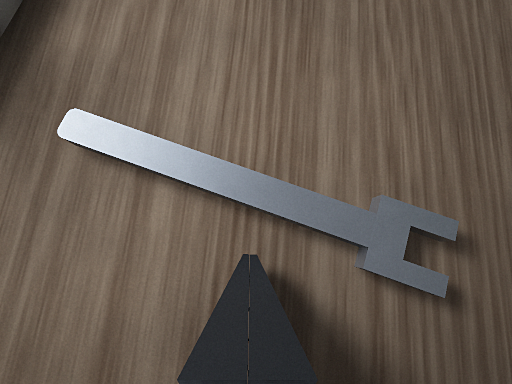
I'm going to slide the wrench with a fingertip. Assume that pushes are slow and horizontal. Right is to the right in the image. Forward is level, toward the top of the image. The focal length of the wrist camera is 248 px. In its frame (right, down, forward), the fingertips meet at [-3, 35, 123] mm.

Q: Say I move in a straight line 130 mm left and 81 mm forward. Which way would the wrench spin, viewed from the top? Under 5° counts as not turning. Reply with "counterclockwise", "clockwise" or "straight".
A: straight
